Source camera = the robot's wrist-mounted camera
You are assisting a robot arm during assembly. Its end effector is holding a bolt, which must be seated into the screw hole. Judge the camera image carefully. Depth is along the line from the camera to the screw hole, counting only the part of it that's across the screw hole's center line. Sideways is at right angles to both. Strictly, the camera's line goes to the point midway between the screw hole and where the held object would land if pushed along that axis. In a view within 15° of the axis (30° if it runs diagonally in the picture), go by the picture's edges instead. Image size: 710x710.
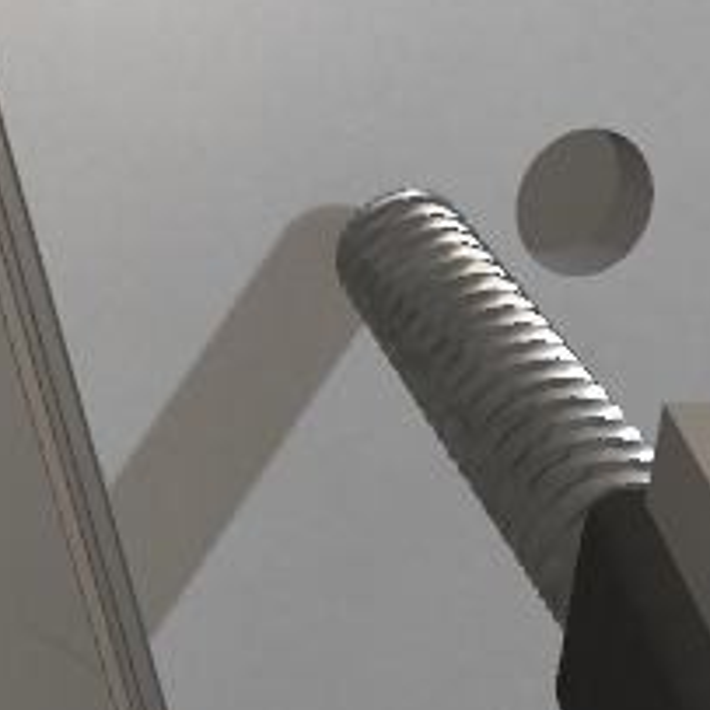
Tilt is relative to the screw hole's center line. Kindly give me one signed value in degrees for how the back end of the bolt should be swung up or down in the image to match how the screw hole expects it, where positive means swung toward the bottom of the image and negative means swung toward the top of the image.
-9.8°
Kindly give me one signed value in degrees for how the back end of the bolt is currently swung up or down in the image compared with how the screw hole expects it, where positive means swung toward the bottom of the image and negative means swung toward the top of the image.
+9.8°
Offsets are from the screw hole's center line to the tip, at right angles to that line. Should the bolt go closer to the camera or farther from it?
Farther
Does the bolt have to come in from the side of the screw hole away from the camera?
No
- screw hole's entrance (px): (585, 202)
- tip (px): (397, 244)
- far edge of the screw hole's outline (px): (637, 242)
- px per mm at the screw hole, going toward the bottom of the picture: 16.2
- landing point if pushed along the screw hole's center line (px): (370, 220)
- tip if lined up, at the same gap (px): (620, 225)
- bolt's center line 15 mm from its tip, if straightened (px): (544, 376)
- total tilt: 12.1°
